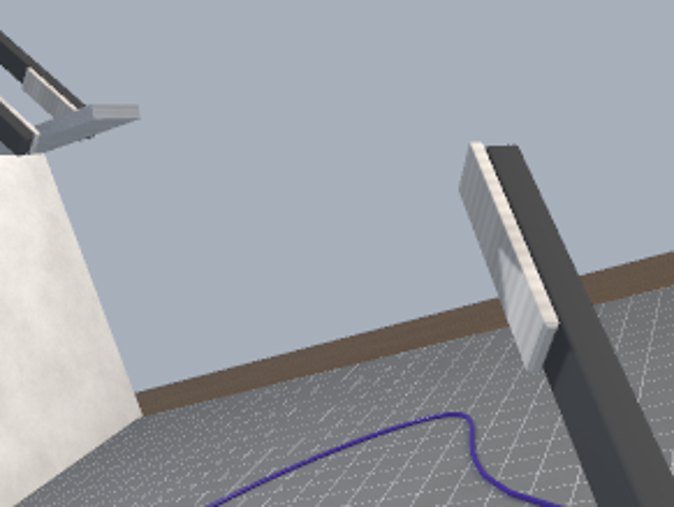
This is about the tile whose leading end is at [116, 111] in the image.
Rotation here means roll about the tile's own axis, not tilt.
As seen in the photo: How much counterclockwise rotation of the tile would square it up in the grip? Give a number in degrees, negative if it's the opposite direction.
9.1

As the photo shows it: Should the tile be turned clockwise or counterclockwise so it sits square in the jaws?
Counterclockwise
